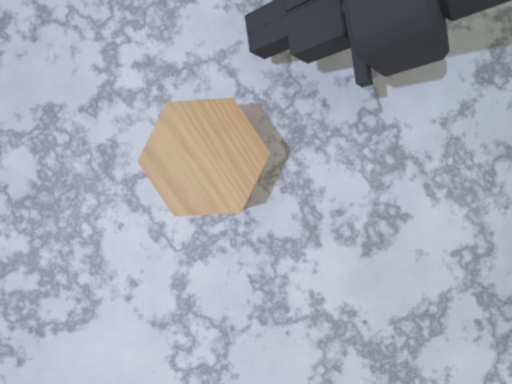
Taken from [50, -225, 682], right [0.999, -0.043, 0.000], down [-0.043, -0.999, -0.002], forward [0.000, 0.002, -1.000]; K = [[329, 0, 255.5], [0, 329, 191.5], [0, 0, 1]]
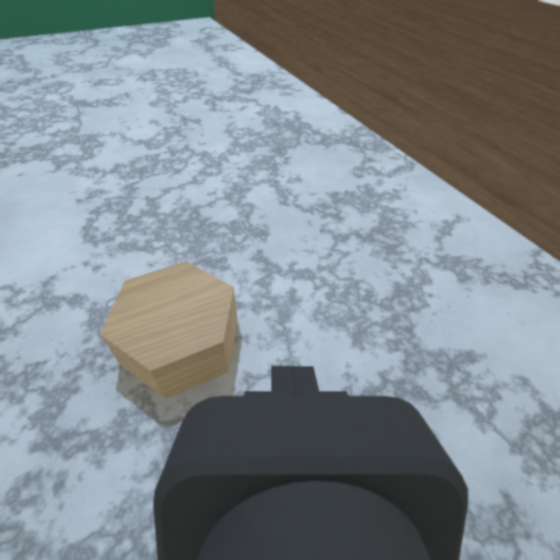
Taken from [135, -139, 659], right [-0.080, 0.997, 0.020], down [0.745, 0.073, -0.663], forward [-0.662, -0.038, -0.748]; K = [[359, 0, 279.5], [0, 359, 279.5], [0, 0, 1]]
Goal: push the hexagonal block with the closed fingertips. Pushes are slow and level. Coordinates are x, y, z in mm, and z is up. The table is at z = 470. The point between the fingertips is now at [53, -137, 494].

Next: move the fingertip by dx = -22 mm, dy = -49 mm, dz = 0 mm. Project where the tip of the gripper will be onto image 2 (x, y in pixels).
[203, 333]

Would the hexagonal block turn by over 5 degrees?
No

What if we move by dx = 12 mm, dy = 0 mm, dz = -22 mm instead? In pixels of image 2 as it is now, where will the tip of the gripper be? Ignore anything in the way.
[288, 420]

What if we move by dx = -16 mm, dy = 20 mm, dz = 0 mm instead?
[332, 354]
